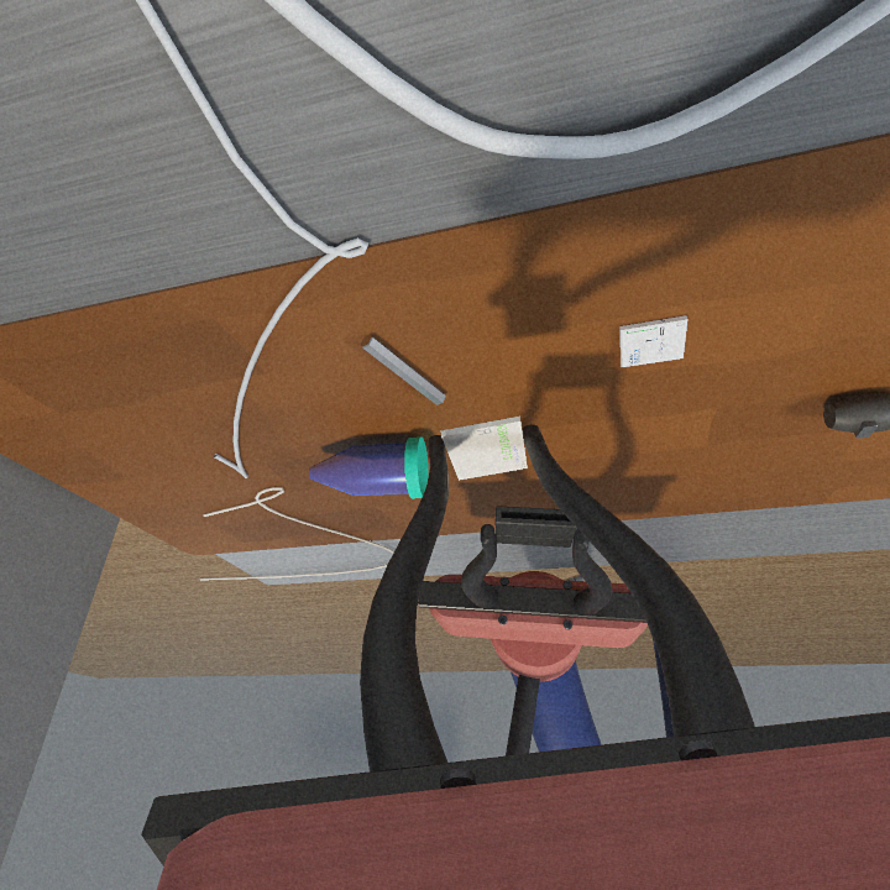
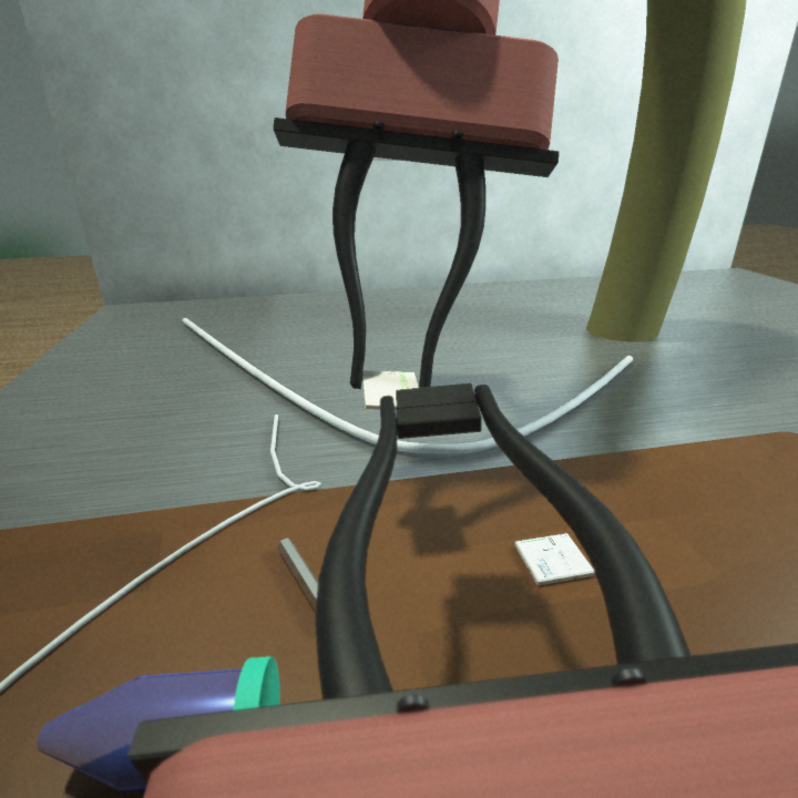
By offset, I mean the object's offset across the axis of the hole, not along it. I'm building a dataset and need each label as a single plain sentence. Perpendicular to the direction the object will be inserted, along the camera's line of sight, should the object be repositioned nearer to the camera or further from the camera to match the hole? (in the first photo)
It should be repositioned nearer to the camera.

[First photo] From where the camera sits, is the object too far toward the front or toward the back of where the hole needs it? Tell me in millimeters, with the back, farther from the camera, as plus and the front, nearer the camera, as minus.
+12 mm

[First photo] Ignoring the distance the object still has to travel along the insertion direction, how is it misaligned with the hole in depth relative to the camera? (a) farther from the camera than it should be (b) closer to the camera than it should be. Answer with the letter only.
a

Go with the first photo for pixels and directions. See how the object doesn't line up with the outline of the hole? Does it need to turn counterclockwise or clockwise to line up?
clockwise

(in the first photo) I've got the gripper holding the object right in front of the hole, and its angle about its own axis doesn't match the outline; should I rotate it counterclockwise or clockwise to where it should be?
Rotate it 11° clockwise.

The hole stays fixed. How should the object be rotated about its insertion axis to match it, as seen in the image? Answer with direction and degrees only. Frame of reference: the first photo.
clockwise 11 degrees

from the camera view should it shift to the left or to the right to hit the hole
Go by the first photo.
to the right

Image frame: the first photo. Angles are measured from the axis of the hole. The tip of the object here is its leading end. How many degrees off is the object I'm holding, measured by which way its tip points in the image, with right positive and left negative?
5°

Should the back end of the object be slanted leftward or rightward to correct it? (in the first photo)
It should be slanted rightward.

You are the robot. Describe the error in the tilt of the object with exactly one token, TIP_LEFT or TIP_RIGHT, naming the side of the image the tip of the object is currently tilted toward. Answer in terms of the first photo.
TIP_RIGHT
